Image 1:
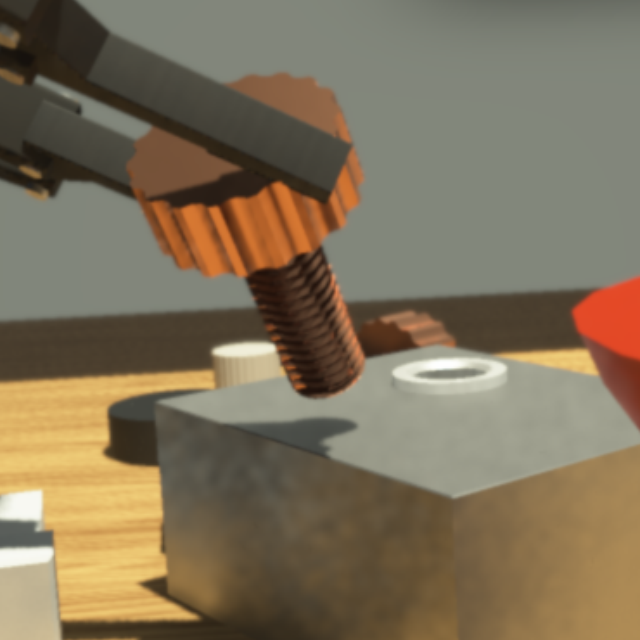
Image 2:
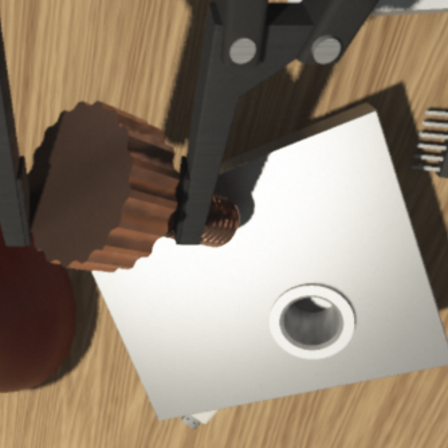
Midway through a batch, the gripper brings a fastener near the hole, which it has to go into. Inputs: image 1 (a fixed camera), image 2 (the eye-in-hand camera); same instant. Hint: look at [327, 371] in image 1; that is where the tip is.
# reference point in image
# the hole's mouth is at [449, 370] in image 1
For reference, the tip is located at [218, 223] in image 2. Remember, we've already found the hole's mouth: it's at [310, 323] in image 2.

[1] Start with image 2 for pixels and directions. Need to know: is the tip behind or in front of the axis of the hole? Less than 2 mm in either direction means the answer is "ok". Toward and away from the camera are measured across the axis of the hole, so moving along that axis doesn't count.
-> in front

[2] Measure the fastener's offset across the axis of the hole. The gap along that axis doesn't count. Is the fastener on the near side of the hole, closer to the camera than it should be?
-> Yes

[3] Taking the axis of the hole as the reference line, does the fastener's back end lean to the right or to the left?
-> left

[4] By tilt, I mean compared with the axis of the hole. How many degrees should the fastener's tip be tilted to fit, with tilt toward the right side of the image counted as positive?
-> -30.3°

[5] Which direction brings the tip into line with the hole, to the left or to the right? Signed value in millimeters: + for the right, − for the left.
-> 35.4

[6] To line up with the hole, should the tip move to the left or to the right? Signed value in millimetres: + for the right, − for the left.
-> 35.4

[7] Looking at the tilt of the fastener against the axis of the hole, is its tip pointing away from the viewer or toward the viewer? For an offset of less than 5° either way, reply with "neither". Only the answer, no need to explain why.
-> away
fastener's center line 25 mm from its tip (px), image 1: [290, 279]
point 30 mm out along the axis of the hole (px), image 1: [443, 237]
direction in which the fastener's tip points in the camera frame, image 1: [0.24, 0.74, 0.63]
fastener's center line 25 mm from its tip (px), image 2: [165, 209]
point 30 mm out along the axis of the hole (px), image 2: [308, 366]
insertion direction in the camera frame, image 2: [0.36, -0.36, 0.86]
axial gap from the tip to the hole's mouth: 8.8 mm
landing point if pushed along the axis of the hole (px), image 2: [223, 216]
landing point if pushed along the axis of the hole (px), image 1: [330, 415]

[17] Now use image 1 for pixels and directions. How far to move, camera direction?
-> 36.7 mm away from the camera.

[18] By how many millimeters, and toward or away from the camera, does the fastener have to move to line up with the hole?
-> 36.7 mm away from the camera.
